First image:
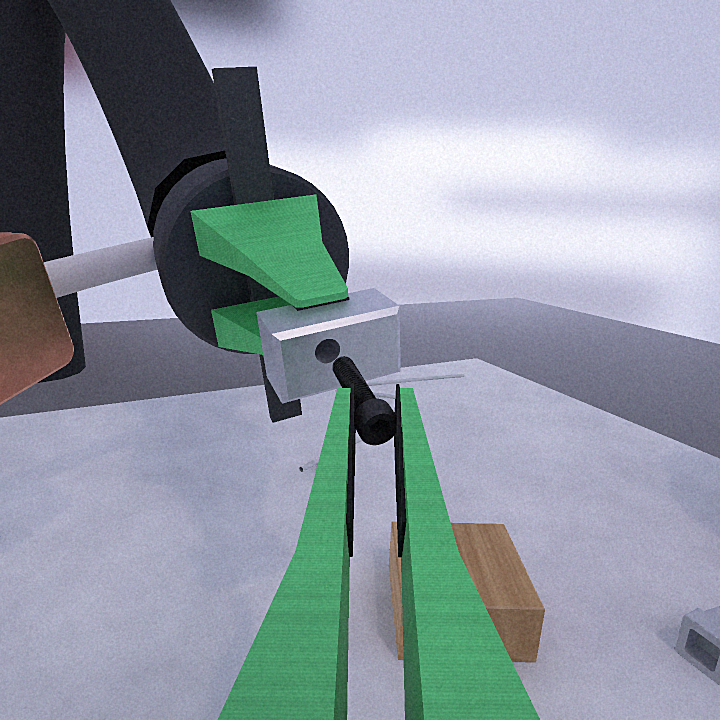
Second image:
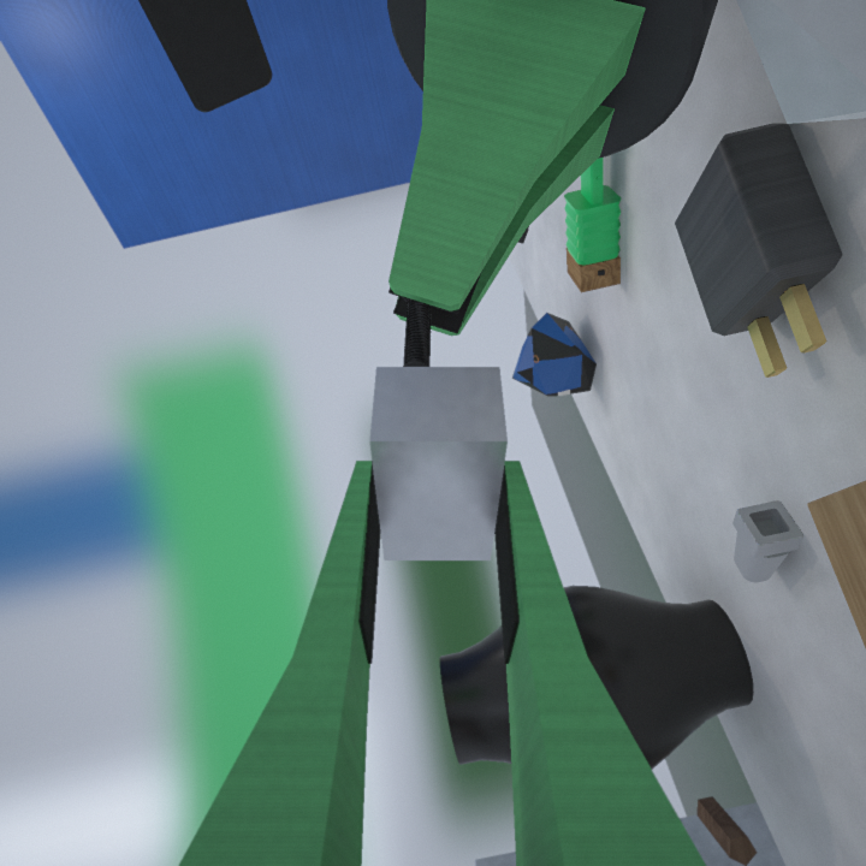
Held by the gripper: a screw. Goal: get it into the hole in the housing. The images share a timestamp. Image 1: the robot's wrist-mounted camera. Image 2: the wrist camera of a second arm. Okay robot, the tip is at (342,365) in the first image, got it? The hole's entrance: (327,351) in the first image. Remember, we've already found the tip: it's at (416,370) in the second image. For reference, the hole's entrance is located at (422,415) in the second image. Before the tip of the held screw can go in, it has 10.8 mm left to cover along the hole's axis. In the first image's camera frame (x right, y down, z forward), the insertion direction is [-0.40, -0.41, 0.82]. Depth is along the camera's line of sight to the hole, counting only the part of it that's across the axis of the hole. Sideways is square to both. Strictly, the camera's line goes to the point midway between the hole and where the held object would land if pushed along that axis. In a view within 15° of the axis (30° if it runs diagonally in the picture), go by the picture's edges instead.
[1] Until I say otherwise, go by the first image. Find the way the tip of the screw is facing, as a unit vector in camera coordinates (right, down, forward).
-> [-0.30, -0.45, 0.84]
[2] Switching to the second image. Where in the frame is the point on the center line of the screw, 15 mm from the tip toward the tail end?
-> (418,312)
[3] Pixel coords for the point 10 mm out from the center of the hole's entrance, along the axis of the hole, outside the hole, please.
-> (423,375)
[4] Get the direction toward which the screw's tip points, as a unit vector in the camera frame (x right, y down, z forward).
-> [-0.02, 0.82, -0.57]
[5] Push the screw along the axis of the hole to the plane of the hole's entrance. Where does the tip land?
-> (415,413)
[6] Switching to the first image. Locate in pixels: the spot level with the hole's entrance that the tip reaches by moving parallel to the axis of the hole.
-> (325,346)
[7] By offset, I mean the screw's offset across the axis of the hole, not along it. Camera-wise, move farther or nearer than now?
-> Farther
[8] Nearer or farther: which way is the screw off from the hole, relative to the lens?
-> Nearer
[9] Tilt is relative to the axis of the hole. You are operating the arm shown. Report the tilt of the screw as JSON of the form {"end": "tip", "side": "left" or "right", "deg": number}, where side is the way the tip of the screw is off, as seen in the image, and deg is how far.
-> {"end": "tip", "side": "right", "deg": 6}
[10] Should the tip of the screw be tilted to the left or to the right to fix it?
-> The tip should be tilted to the left.
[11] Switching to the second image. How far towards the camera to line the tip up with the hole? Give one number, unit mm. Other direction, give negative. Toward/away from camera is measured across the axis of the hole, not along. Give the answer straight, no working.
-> -0.3
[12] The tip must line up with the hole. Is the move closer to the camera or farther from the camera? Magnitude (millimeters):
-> farther, 0.3 mm
